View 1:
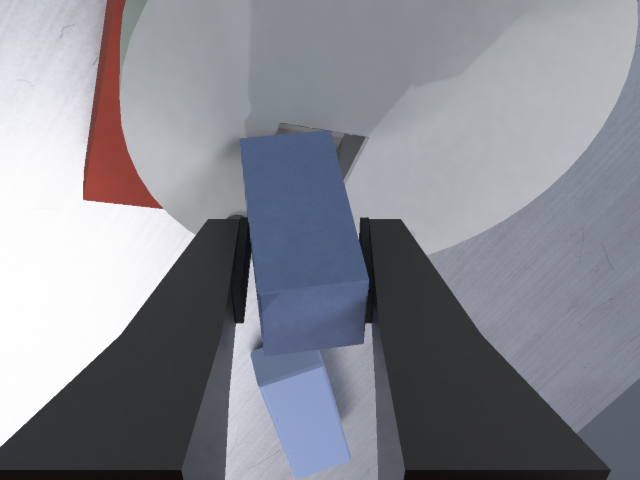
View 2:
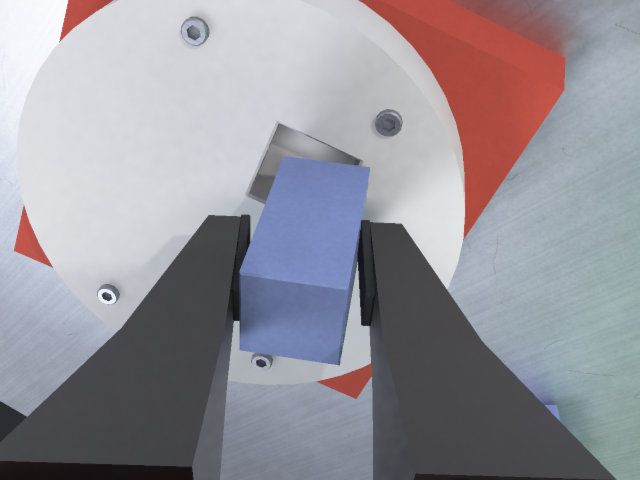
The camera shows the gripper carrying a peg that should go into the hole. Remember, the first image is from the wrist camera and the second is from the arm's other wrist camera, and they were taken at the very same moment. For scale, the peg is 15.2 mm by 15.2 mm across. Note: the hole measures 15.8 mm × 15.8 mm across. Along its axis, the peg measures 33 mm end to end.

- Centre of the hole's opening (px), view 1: (309, 165)
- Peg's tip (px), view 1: (286, 167)
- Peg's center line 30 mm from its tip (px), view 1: (311, 303)
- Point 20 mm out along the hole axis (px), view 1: (329, 251)
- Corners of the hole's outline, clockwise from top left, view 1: (280, 125), (366, 138), (334, 200), (254, 190)
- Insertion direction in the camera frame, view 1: [-0.17, -0.76, 0.63]
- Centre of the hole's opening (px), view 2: (302, 178)
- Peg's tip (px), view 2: (324, 197)
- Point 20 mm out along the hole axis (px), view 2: (280, 237)
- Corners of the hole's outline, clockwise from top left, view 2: (278, 124), (360, 162), (324, 229), (247, 194)
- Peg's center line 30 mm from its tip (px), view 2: (295, 306)
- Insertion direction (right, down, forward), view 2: [0.16, -0.53, 0.83]
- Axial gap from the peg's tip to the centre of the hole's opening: 2 mm
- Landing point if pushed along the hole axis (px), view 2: (325, 192)
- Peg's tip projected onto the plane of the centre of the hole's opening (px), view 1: (284, 159)
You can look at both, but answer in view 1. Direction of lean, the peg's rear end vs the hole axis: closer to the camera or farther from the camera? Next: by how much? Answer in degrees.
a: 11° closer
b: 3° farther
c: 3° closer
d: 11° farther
c
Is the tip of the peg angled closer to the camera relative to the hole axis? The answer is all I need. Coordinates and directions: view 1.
No
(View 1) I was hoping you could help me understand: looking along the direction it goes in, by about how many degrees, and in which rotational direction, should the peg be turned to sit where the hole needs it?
19° clockwise
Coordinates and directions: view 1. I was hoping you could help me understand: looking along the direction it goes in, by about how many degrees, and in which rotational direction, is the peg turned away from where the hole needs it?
19° counterclockwise
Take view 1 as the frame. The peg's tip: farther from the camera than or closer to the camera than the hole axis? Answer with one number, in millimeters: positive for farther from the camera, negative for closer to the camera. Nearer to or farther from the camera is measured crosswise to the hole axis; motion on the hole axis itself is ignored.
-3
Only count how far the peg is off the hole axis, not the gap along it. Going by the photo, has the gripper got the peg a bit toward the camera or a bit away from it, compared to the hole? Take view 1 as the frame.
A bit toward the camera, 3 mm.
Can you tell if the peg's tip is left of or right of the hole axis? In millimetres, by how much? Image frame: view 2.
Right, 5 mm
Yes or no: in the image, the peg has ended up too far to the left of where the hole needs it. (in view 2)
No
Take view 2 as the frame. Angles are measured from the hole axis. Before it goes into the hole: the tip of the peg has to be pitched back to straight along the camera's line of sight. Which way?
Away from the lens
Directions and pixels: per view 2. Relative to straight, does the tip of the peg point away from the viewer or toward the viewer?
toward
